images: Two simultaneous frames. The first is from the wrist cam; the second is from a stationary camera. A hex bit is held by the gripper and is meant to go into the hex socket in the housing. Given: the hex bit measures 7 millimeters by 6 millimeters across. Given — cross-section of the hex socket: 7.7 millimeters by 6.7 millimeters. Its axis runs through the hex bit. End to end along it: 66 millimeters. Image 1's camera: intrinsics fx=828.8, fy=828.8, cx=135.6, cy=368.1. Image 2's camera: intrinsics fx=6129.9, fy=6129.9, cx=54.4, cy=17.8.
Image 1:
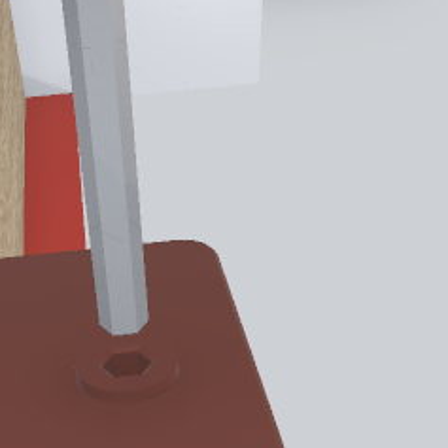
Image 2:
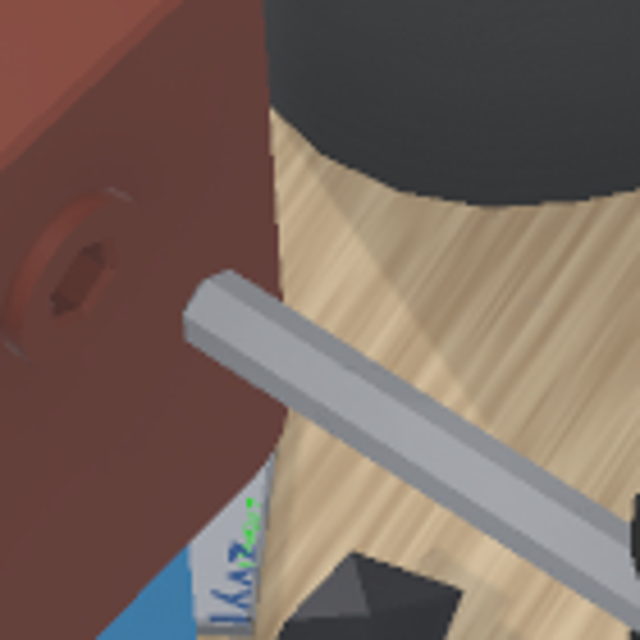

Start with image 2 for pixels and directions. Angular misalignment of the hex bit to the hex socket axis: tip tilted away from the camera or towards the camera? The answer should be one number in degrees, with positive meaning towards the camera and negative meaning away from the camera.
0
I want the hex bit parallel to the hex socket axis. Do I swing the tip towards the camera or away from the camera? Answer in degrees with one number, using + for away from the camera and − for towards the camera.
0
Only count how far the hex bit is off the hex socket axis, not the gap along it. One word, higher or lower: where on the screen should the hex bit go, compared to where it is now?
lower
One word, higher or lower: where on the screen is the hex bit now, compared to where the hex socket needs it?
higher
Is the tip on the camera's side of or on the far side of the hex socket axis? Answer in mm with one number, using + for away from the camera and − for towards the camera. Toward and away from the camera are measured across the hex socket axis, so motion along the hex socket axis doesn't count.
2.1
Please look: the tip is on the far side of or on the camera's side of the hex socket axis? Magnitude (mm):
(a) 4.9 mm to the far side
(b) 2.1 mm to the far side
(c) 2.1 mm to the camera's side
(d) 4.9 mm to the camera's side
b
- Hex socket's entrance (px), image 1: (126, 360)
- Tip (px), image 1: (124, 324)
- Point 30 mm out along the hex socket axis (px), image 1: (108, 175)
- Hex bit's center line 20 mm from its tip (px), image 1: (111, 193)
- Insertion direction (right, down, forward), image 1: [0.07, 0.82, 0.57]
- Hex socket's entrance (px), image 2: (84, 283)
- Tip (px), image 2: (203, 302)
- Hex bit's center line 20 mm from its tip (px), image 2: (391, 422)
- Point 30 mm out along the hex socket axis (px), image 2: (362, 463)
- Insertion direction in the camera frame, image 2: [-0.75, -0.47, 0.46]
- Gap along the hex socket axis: 9.3 mm
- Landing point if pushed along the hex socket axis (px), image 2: (119, 248)
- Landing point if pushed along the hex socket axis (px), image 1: (129, 377)
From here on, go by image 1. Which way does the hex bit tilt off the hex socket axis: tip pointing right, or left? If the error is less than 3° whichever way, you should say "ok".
ok
